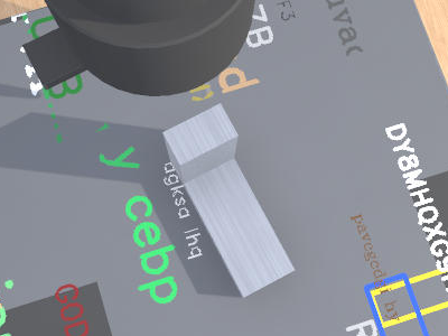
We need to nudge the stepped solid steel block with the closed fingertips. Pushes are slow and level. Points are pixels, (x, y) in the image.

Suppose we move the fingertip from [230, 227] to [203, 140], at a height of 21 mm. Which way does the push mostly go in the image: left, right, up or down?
up

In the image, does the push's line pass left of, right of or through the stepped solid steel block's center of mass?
Through it

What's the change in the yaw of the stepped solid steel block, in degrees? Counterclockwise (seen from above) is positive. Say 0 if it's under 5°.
0
